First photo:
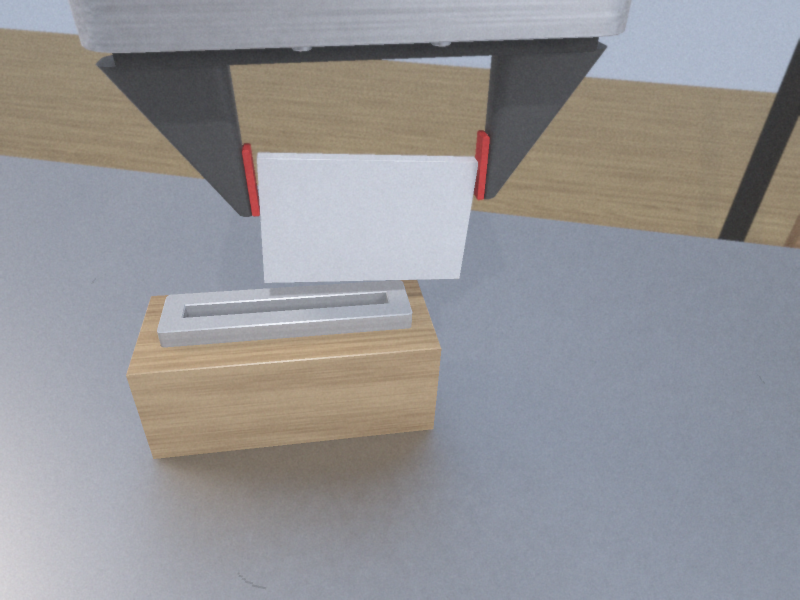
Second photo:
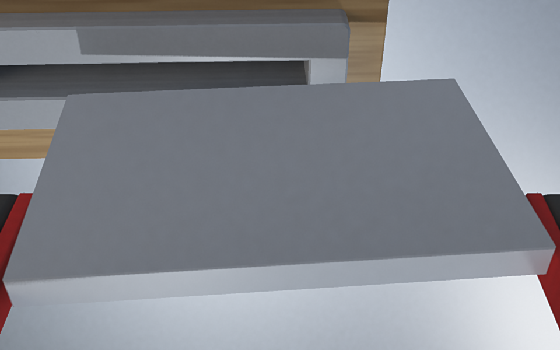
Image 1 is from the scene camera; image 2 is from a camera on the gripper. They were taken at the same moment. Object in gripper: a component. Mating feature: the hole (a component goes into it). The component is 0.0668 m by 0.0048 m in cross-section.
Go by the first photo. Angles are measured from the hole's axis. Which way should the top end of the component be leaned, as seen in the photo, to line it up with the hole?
Left

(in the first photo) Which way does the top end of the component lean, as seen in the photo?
Right

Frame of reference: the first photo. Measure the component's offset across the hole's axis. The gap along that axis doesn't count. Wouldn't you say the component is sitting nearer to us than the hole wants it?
No

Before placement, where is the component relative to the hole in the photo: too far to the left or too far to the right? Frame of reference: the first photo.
It's too far to the right.

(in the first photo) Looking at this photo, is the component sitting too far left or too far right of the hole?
It's sitting too far right.
